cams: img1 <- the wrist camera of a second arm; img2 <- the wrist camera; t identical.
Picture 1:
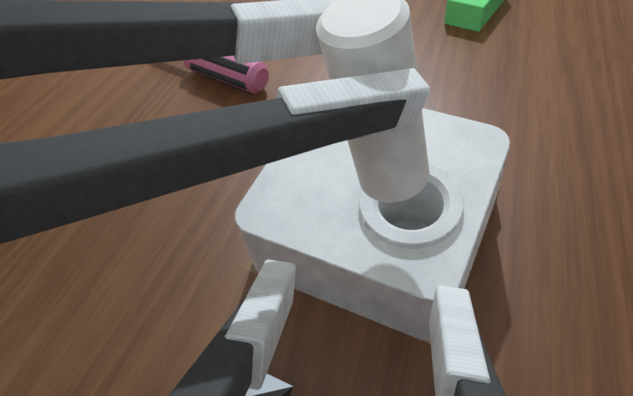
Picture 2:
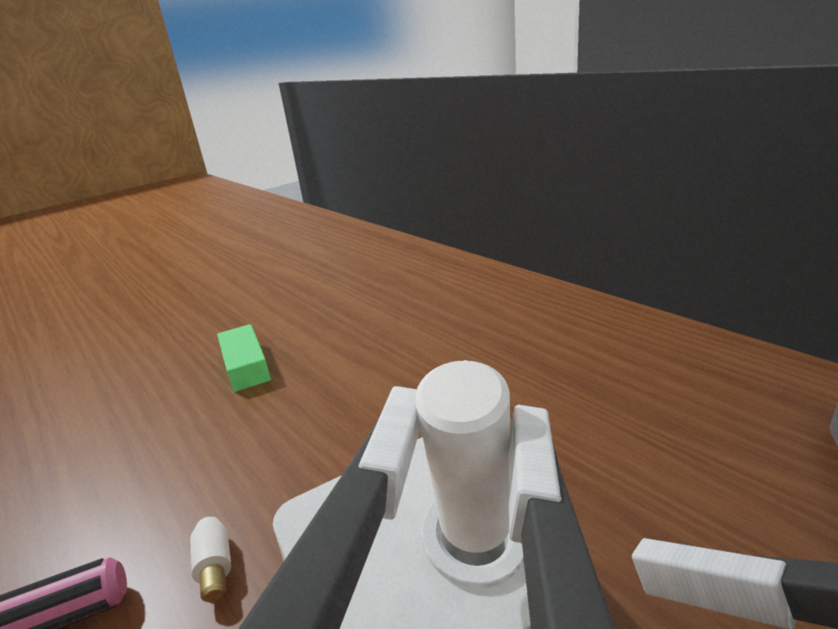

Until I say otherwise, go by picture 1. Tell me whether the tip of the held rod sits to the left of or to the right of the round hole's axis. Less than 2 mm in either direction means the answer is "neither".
Left
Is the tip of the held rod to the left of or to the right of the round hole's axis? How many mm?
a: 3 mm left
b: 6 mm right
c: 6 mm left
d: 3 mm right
c
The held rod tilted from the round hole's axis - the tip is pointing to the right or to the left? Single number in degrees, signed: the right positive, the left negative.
8
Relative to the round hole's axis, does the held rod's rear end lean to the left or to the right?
Left
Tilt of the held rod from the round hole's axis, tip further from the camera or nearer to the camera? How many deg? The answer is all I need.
Nearer, 1°
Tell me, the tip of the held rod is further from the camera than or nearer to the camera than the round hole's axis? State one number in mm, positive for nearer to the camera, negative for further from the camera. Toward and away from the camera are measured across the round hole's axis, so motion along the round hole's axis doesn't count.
4
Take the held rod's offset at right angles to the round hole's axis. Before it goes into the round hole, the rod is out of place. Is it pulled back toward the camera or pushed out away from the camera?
Pulled back
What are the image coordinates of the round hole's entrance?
[410, 199]
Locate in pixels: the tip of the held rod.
[394, 178]
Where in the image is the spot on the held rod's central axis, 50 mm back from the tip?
[371, 65]
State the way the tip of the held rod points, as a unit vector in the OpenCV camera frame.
[0.24, 0.61, 0.75]
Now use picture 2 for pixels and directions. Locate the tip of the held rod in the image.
[475, 519]
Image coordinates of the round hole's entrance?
[474, 530]
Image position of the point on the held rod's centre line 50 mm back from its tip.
[465, 430]
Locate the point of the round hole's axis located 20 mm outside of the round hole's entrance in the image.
[477, 497]
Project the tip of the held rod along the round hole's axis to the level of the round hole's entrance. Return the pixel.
[473, 548]
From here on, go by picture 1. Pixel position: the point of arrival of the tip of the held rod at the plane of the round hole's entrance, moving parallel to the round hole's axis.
[394, 207]
